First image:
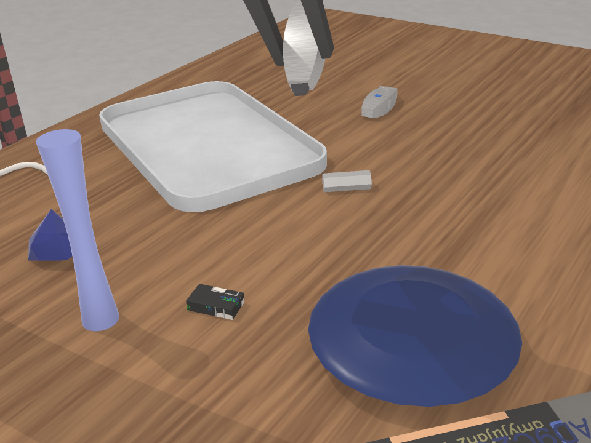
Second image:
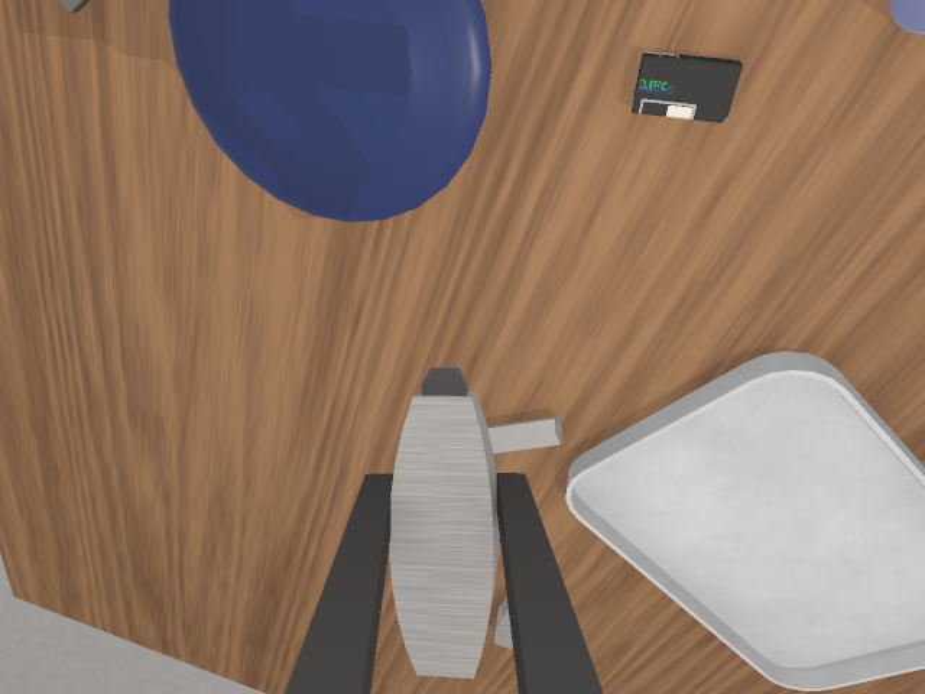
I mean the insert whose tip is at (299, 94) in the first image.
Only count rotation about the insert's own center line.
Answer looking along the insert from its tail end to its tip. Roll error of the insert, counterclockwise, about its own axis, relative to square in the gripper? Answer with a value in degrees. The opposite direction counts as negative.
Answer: 8.8
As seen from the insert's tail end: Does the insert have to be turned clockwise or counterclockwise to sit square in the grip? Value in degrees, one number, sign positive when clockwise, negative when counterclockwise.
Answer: 8.8
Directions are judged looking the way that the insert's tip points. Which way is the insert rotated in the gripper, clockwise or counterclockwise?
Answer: counterclockwise
